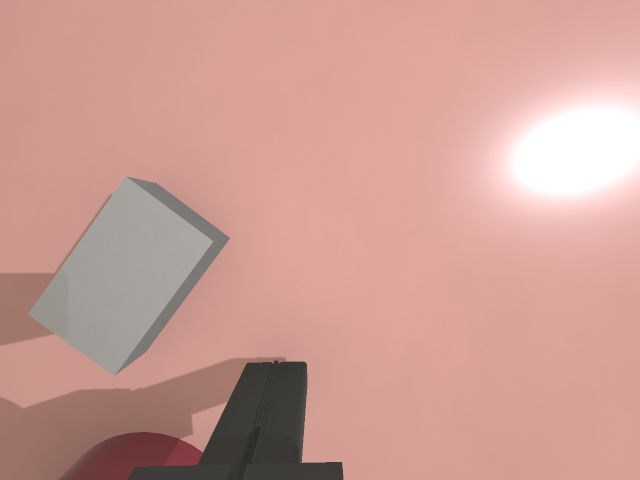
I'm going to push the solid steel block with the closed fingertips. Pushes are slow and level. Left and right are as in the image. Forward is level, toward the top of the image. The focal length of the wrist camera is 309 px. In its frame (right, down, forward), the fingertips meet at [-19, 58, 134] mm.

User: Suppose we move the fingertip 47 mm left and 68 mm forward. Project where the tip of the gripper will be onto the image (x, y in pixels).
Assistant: [163, 216]

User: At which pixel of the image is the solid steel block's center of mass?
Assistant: [136, 273]

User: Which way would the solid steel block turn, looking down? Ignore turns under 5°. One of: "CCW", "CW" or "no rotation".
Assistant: CCW

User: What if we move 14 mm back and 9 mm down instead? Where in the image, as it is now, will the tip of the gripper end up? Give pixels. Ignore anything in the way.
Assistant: [279, 392]

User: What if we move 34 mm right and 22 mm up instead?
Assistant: [363, 403]

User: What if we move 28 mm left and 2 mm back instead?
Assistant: [213, 376]

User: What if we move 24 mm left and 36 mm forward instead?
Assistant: [219, 291]

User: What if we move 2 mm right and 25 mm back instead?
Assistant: [281, 427]
